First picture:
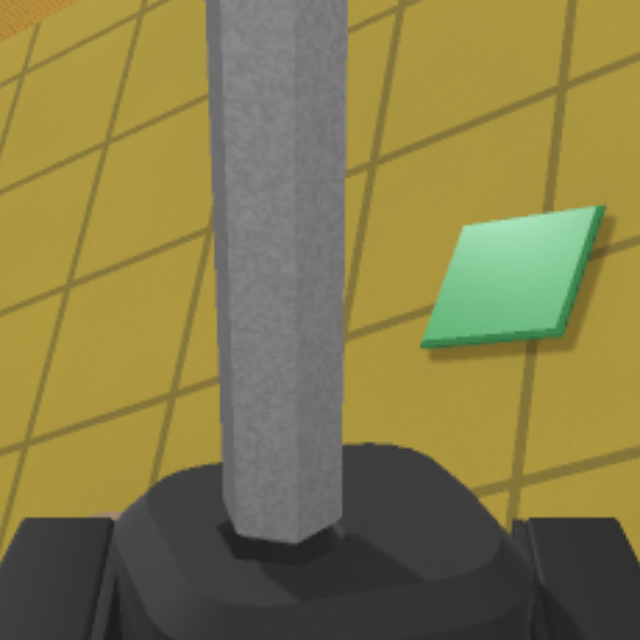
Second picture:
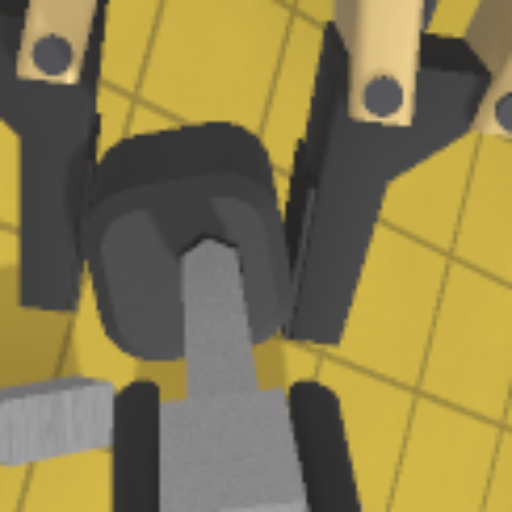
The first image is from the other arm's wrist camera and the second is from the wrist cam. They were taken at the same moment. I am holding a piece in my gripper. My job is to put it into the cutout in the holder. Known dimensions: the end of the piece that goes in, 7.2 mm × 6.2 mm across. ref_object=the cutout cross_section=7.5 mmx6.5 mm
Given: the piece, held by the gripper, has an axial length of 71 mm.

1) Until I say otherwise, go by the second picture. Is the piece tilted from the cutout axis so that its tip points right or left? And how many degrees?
Left, 1 degree
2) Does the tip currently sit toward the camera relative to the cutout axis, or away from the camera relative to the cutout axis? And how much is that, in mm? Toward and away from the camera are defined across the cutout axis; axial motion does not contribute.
Toward, 0.1 mm
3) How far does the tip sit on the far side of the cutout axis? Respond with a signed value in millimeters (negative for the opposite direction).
-0.1
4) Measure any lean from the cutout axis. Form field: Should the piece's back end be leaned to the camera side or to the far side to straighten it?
The back end should be leaned 5° to the far side.
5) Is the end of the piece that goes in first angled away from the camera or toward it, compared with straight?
away
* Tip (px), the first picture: (282, 516)
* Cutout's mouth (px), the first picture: (282, 533)
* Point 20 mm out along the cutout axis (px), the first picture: (277, 199)
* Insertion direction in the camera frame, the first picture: [0.00, 0.85, 0.53]
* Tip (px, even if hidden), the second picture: (210, 267)
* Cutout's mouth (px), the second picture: (210, 263)
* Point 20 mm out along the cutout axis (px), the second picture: (214, 338)
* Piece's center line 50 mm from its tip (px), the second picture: (228, 450)
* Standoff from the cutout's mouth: 1.2 mm
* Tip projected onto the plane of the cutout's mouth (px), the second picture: (210, 263)
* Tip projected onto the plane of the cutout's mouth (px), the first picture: (282, 534)
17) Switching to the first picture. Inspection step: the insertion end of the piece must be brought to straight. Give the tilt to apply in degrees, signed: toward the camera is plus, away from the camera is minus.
5°
